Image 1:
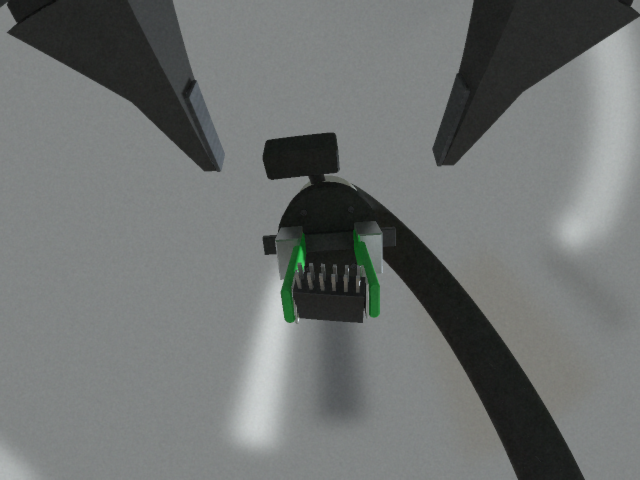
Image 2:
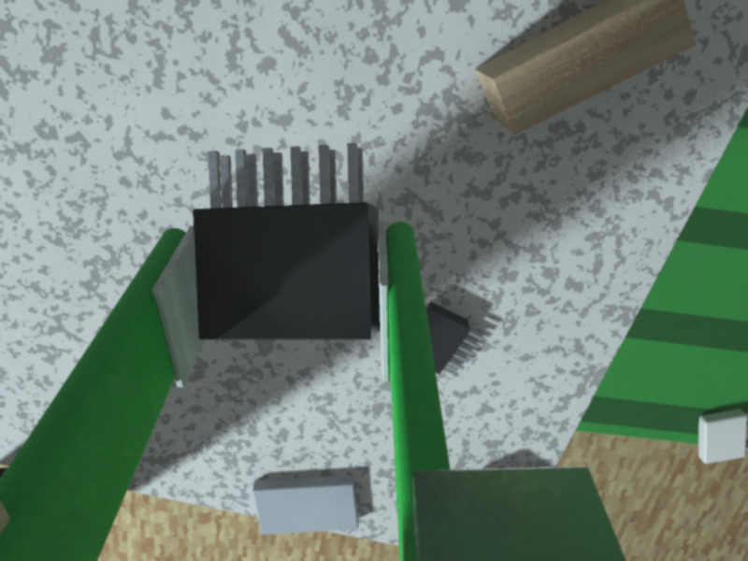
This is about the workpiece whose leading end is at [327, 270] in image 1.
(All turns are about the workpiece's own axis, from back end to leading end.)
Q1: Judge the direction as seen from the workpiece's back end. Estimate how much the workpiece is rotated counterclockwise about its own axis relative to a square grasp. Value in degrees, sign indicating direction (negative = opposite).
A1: 9

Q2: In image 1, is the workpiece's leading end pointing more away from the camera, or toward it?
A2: toward

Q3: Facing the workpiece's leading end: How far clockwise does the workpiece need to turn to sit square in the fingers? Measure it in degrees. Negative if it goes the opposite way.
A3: -9

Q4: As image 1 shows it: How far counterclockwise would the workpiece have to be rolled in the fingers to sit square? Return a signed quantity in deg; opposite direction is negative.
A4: 9

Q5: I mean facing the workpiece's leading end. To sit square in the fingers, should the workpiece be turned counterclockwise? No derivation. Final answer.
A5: yes
